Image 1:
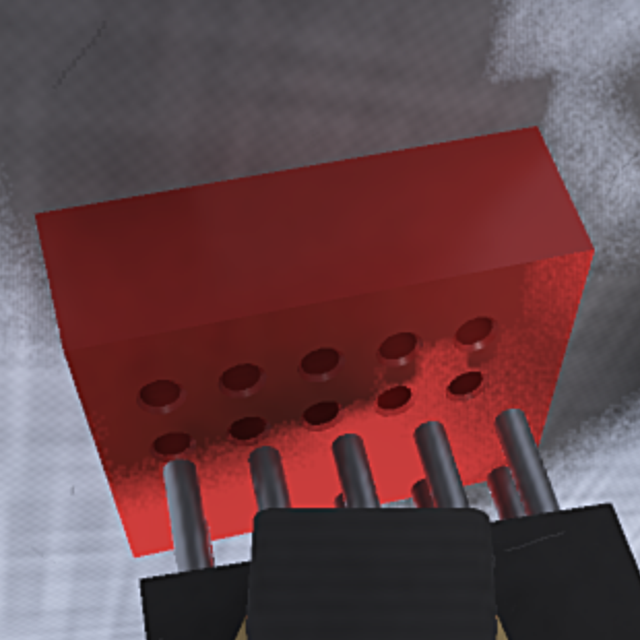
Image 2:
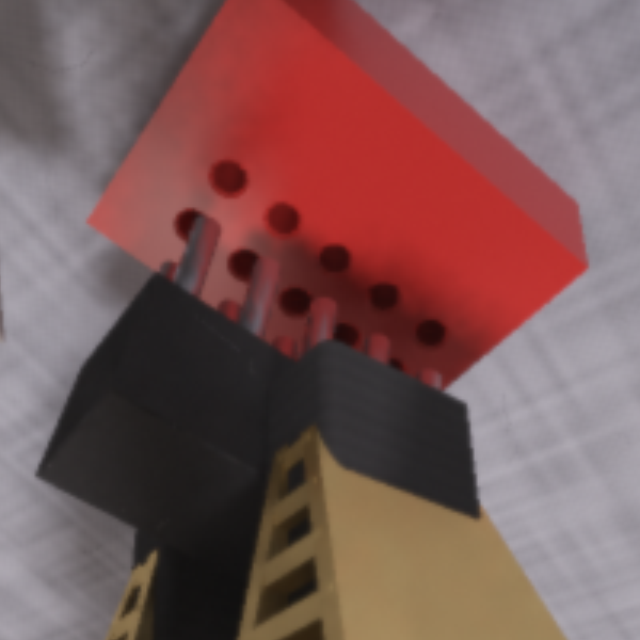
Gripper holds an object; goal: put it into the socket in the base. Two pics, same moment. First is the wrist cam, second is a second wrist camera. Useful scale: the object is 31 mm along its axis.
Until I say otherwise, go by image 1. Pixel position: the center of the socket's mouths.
(322, 391)
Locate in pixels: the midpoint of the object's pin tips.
(348, 473)
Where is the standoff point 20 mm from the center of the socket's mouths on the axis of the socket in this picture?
(374, 556)
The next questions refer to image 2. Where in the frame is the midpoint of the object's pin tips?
(304, 327)
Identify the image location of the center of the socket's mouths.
(314, 282)
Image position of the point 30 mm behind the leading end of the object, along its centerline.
(257, 531)
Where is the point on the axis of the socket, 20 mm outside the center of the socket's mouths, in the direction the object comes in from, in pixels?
(291, 376)
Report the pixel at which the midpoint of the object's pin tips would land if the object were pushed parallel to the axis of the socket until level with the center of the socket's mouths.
(314, 281)
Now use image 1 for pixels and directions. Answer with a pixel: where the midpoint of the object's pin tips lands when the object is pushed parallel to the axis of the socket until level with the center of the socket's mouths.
(322, 392)
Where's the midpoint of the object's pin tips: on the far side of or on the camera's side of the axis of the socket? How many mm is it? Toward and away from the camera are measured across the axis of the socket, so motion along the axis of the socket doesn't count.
far side, 0.1 mm
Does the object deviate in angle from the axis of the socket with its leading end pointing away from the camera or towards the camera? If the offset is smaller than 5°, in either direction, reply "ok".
away
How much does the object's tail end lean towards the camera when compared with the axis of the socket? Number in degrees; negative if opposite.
8
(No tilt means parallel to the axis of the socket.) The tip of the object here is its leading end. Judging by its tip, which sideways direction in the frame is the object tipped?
Right
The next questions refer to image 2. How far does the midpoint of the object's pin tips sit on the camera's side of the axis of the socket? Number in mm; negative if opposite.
0.1
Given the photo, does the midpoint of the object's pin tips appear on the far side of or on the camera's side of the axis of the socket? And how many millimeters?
camera's side, 0.1 mm
